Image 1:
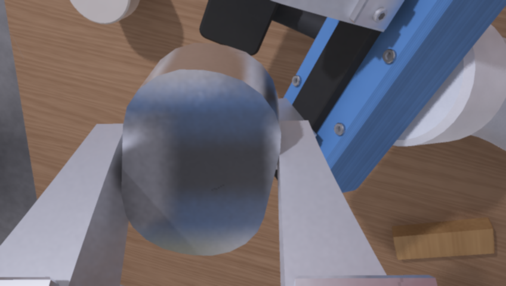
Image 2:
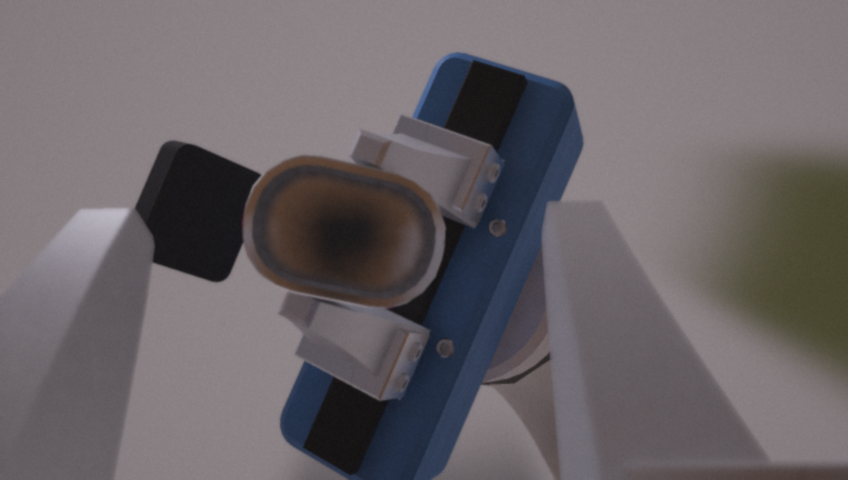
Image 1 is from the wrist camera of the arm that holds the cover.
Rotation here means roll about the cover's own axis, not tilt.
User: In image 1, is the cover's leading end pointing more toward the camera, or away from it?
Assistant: Away
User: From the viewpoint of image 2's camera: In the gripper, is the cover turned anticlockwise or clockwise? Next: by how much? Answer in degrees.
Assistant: Anticlockwise, 12 degrees
